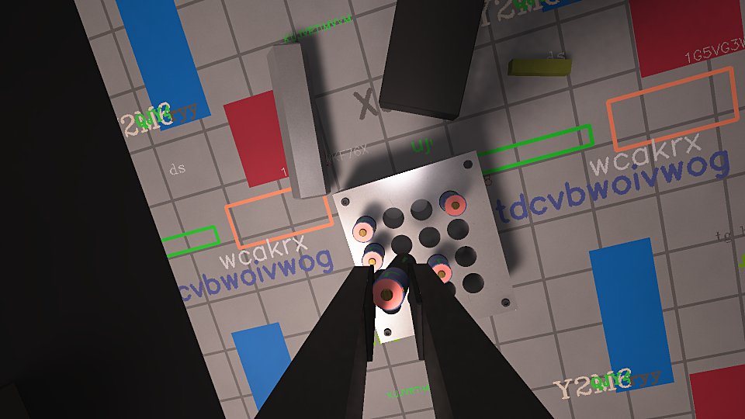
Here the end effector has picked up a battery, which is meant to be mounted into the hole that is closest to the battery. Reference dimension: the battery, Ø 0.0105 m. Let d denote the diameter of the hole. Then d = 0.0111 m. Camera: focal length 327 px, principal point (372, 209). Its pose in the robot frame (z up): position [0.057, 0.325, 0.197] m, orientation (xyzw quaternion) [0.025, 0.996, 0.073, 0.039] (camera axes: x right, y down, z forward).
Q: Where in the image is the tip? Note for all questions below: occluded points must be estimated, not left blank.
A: (404, 264)
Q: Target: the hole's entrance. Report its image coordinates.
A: (401, 245)
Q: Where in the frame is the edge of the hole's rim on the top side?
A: (401, 234)
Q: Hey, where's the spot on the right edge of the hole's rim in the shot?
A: (412, 245)
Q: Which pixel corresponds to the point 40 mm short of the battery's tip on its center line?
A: (389, 290)
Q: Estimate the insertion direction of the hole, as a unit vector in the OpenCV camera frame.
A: [0.07, -0.15, 0.99]
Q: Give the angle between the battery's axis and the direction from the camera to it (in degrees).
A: 14°
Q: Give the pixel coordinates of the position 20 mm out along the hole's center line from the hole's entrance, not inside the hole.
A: (402, 256)
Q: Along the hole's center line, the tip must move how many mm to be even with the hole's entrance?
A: Hard to tell when looking along the axis: roughly 13 to 31 mm. A look from the side would help.
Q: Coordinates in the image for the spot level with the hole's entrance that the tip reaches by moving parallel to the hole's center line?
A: (403, 247)
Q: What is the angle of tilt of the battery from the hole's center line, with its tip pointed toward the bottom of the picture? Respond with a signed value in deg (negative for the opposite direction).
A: 6
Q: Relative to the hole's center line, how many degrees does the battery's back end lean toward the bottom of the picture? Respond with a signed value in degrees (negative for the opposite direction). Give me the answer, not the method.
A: -6
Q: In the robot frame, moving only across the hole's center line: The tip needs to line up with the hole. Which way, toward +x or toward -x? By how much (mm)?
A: +x, 0.9 mm
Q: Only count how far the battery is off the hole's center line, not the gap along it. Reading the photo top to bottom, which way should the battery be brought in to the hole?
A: Toward the top
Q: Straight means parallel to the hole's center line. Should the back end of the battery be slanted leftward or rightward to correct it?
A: It should be slanted rightward.
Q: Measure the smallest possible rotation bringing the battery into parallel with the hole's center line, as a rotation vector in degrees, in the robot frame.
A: [-6, -8, 0]
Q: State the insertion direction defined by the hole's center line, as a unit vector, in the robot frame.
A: [0.00, 0.00, -1.00]
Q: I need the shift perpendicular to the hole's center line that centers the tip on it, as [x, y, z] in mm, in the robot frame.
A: [0.9, -1.2, 0.0]
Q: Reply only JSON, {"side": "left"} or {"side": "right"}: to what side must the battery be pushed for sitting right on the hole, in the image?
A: {"side": "left"}
